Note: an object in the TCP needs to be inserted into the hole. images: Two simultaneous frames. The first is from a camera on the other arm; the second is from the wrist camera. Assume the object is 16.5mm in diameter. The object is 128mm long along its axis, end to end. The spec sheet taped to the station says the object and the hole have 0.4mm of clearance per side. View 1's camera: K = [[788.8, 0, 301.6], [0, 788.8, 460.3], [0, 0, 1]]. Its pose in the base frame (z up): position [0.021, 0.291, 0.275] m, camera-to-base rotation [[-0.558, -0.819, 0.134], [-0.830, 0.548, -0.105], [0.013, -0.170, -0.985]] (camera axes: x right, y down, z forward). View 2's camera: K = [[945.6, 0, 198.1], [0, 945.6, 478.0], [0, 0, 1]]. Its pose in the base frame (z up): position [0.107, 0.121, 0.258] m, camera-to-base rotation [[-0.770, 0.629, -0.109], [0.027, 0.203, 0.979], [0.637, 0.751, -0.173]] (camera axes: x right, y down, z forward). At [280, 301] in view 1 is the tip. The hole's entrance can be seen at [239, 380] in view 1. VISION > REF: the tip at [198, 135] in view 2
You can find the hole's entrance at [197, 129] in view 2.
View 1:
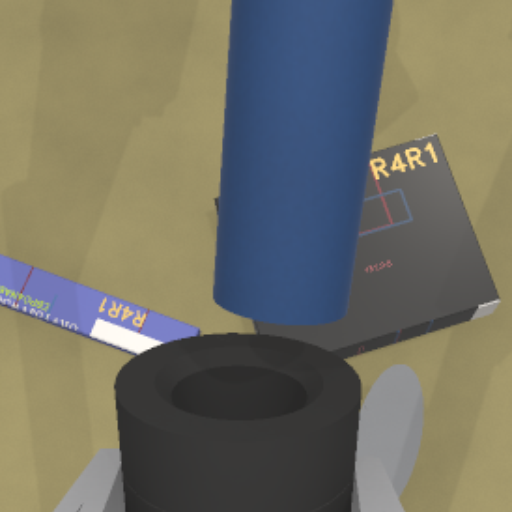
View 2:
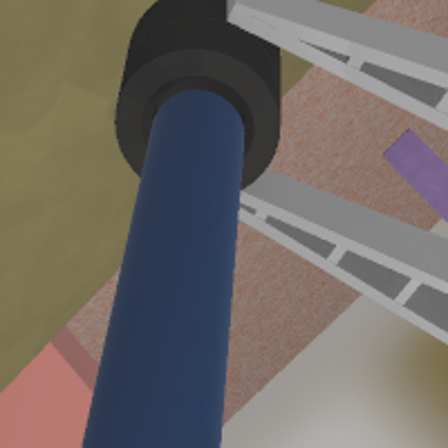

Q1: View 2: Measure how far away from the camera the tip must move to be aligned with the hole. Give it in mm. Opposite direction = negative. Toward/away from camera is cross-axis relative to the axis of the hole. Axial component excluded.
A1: 5.1

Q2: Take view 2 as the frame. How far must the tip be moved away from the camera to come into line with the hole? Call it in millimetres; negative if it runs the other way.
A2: 5.1

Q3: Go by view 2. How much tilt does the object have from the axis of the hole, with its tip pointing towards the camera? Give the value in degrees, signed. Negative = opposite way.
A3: -5

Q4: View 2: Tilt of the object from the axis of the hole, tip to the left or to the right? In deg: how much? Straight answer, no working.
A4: 1° right

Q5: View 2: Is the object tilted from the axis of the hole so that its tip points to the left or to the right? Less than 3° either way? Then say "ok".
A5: ok
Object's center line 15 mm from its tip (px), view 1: [294, 173]
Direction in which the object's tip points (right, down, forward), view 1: [-0.12, 0.87, 0.48]
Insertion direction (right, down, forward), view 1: [-0.04, 0.85, 0.52]
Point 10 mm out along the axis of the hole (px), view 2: [194, 160]
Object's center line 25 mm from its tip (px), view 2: [186, 211]
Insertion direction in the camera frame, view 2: [0.06, -0.78, 0.62]
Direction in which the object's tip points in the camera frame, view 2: [0.07, -0.73, 0.68]
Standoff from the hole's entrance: 10.1 mm
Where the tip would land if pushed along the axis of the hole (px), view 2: [201, 105]
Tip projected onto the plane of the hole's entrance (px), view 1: [278, 376]

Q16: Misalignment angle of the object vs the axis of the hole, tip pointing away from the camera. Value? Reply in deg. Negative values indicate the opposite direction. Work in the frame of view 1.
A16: -3
